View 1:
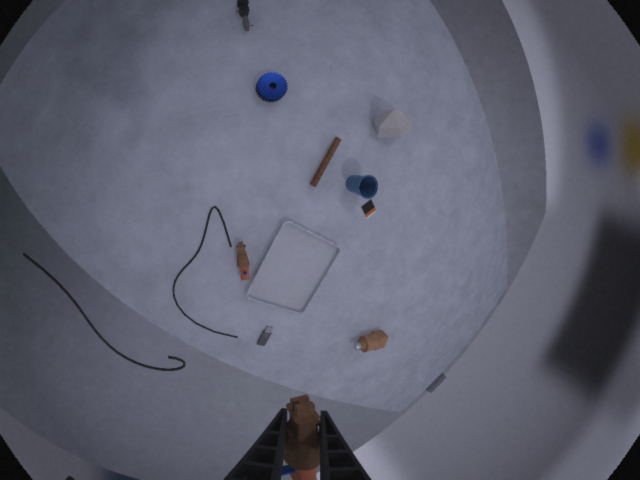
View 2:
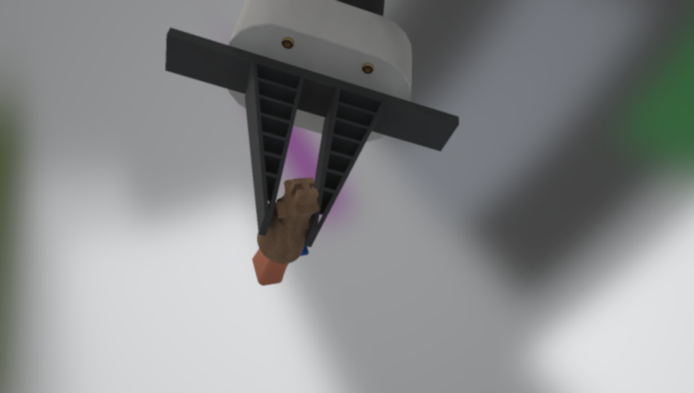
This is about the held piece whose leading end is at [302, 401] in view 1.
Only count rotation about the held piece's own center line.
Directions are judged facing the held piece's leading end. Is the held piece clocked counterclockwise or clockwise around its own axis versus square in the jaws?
counterclockwise
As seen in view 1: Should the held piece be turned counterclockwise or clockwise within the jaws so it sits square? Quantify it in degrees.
clockwise, 24.9 deg
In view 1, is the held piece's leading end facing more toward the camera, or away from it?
toward
